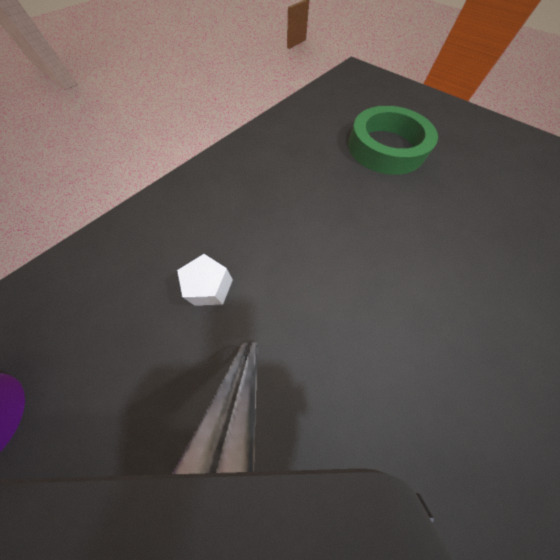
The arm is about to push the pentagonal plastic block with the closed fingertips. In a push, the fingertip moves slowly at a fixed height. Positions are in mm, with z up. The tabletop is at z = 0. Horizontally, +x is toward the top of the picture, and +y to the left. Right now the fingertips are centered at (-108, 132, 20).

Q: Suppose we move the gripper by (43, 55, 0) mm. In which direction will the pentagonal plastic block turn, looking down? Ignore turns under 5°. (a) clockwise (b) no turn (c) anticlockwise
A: a
